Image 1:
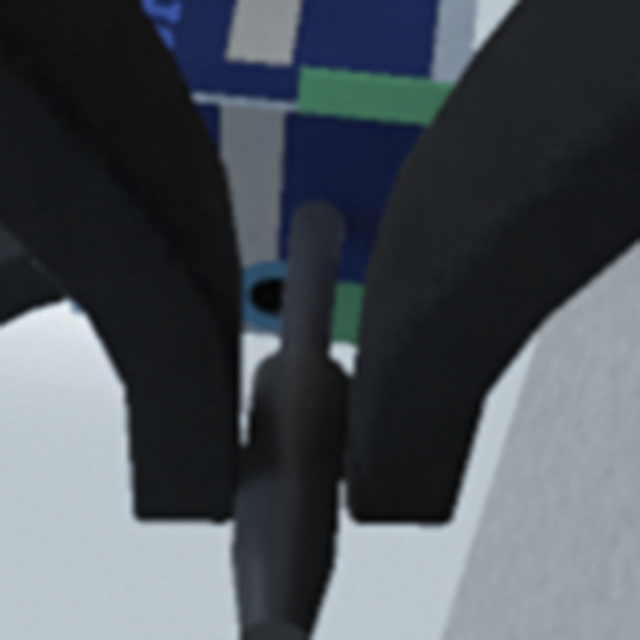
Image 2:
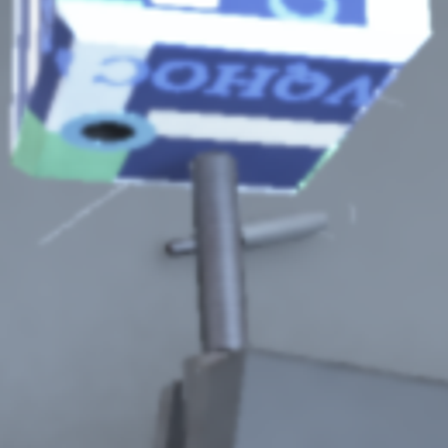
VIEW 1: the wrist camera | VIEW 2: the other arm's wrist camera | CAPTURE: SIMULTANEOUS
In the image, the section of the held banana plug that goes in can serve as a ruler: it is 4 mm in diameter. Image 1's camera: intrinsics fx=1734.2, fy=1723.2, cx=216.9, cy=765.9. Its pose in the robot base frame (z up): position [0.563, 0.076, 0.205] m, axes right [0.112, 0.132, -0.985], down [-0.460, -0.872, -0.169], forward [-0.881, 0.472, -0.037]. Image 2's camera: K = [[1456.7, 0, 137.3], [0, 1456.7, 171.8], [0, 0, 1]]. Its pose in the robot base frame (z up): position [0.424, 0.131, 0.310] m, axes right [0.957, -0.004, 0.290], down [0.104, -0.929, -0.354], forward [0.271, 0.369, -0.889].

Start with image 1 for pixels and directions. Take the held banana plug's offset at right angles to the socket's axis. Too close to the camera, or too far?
Too close.

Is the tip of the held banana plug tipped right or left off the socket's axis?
Left

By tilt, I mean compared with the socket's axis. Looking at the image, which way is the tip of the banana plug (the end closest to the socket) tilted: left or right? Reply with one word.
left

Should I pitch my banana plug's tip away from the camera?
No.

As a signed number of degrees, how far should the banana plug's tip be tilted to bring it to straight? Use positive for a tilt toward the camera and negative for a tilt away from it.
+3°
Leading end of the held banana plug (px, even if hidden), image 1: (318, 216)
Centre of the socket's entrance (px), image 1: (276, 297)
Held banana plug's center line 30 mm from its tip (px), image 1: (288, 509)
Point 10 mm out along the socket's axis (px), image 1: (261, 388)
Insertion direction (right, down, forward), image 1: [0.13, -0.87, 0.47]
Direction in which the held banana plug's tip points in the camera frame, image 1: [0.10, -0.85, 0.51]
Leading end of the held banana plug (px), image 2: (212, 156)
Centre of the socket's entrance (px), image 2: (108, 131)
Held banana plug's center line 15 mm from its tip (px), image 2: (223, 324)
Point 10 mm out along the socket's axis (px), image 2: (107, 244)
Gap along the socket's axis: 0 mm
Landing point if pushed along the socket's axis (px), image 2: (212, 153)
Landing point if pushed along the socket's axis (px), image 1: (318, 213)

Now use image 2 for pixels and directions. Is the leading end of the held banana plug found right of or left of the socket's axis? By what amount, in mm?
Right, 9 mm

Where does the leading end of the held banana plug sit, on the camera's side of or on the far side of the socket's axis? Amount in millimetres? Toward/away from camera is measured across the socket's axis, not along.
Far side, 5 mm

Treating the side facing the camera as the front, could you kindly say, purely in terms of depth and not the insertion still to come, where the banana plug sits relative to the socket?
Behind it
